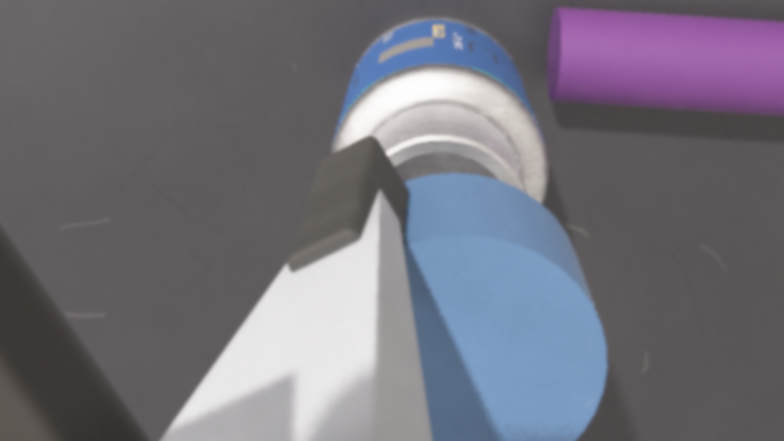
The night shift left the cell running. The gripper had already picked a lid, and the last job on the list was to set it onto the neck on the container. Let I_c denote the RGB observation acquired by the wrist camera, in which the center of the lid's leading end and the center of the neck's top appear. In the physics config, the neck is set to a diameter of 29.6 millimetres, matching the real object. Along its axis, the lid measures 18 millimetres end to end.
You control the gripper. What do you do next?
Tilt the lid's back end 4.6° toward the camera, pivoting on its leading end. Move the lid 1.3 mm left and 0.5 mm away from the camera. Then guide it straight on.
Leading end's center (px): x=451, y=290
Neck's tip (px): x=440, y=223
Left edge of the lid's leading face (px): x=324, y=297
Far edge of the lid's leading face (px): x=456, y=401
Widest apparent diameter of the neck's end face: 173 px
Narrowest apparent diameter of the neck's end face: 162 px
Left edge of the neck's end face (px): x=354, y=226
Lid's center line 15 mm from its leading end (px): x=459, y=353
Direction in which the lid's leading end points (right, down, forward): [0.00, -0.26, 0.97]
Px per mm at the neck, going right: 6.1
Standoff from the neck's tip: 25.7 mm
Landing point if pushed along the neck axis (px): x=447, y=219
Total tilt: 4.9°
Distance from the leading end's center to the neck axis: 1.4 mm
